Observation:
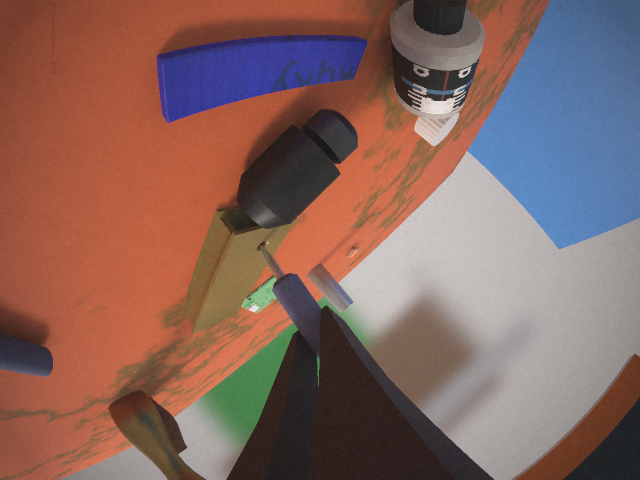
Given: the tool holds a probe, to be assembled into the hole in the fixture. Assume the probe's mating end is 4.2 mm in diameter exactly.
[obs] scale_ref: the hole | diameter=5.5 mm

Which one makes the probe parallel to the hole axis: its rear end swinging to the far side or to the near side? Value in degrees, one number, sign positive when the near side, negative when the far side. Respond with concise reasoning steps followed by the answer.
If it were straight, the probe would be seen about 68° from end-on
It's seen about 70° from end-on
Its rear end leans 70 - 68 = 2° to the far side, so its leading end points to the near side
So: 2

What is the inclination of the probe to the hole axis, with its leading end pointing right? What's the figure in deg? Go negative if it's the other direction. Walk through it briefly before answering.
Leading end at x=260, y=245
30 mm back along its center line: x=299, y=303
If it were straight, that would be at x=305, y=299
The difference has a component of 7.7 px left
At about 2.47 px/mm, that's 7.7 / 2.47 = 3.1 mm
Its rear end leans asin(3.1 / 30) = 6° that way, so its leading end points right
So: 6
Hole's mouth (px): x=262, y=245
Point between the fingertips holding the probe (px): x=318, y=326
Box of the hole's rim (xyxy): [257, 241, 267, 250]
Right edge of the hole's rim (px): x=267, y=241
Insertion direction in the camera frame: [-0.66, -0.70, 0.27]
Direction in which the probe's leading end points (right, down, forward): [-0.58, -0.77, 0.26]

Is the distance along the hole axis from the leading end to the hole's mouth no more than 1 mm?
Yes
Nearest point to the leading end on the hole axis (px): x=263, y=246
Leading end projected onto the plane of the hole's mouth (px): x=260, y=245
